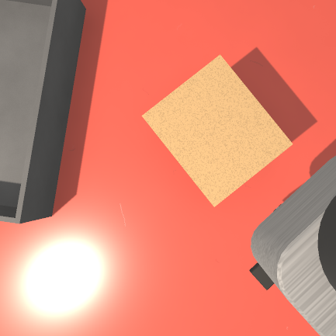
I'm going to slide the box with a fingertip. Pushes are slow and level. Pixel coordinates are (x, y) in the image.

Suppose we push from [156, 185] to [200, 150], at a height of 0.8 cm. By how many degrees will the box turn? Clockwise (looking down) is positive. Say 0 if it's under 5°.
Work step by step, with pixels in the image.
In the image, it goes mostly right.
The center of mass is at [214, 136]. Projected to the push's height, it's at [212, 141].
The push's line passes through the center of mass.
Pushing right, through the center of mass, slides it with almost no turn.
Answer: 0
